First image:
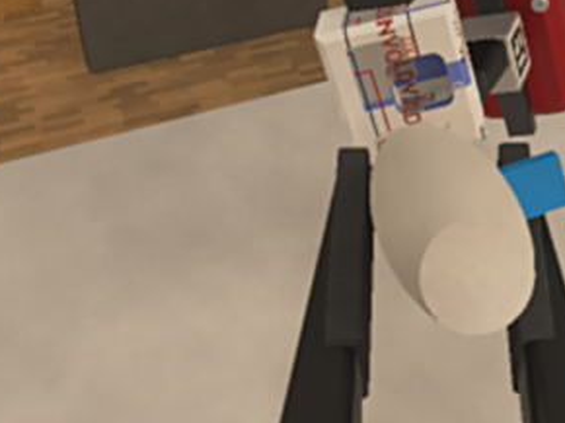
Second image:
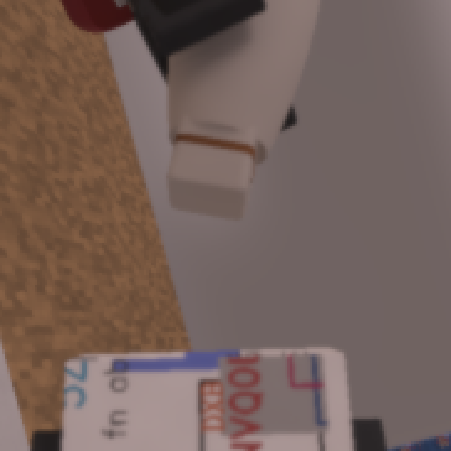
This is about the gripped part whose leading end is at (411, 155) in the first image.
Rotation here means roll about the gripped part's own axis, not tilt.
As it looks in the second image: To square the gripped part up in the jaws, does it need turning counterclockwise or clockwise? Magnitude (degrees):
counterclockwise, 15 deg
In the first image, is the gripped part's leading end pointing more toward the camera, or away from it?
away
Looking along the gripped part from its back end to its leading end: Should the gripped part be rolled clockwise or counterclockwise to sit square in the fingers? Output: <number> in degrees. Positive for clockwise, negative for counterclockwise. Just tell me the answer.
15
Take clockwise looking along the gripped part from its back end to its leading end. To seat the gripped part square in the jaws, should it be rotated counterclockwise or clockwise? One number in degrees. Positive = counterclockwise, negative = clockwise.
-15
